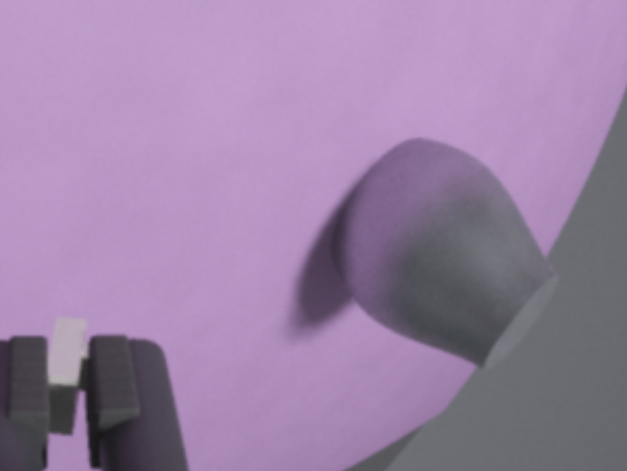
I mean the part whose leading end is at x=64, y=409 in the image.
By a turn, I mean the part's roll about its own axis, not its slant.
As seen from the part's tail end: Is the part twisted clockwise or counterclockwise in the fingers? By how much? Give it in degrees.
clockwise, 10°
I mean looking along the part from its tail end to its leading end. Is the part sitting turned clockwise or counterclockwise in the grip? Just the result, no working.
clockwise
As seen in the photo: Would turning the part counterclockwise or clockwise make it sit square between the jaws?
counterclockwise
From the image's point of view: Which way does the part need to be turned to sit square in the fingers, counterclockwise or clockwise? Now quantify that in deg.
counterclockwise, 10°
